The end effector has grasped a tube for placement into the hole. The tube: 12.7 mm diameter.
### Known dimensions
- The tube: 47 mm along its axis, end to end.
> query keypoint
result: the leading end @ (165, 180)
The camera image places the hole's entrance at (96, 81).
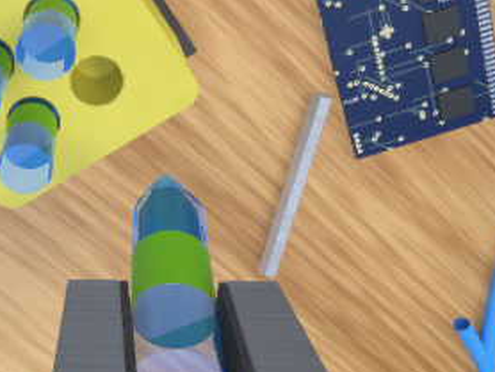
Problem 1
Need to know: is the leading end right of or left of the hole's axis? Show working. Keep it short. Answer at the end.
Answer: Leading end at (165, 180), hole at (96, 81)
Gap along the axis ≈ 43.3 mm
Pushed straight in, it lands at (146, 95)
Its miss has a component of 47.4 px right
Scale that way ≈ 3.88 px/mm
Offset = 47.4 / 3.88 = 12.2 mm
=> right

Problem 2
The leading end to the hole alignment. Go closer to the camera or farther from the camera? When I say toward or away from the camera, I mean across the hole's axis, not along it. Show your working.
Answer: Leading end at (165, 180), hole at (96, 81)
Gap along the axis ≈ 43.3 mm
Pushed straight in, it lands at (146, 95)
Its miss has a component of 20.1 px farther from the camera
Scale that way ≈ 3.59 px/mm
Offset = 20.1 / 3.59 = 5.6 mm
=> closer

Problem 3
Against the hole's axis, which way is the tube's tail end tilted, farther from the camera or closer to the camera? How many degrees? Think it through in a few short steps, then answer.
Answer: If it were straight, the tube would be seen about 31° from end-on
It's seen about 34° from end-on
Its tail end leans 34 - 31 = 3° farther from the camera, so its leading end points closer to the camera
=> 3 degrees farther
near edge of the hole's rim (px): (92, 57)
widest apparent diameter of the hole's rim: 53 px
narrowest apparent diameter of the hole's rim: 49 px
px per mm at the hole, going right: 3.9
